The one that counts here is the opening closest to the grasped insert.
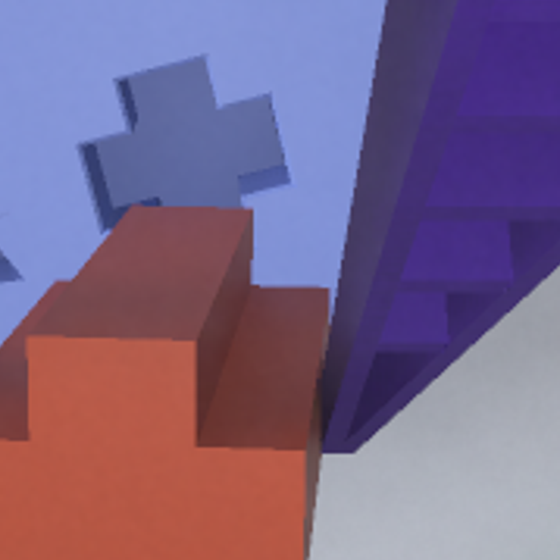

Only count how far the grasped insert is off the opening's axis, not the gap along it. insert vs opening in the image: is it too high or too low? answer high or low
low
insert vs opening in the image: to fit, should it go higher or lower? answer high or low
high
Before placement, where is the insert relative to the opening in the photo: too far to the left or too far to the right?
It's too far to the right.
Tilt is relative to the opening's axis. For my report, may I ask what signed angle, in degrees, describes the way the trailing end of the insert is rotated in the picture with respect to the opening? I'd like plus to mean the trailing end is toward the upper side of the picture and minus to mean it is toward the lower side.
-2°
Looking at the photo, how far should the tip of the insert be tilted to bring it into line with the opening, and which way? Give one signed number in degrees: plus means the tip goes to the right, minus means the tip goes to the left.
-6°
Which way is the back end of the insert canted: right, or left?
It's canted left.
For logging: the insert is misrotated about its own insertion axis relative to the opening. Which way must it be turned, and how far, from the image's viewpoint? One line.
counterclockwise 15 degrees
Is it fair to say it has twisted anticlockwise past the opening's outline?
No
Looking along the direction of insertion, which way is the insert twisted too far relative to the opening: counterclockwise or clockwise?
clockwise
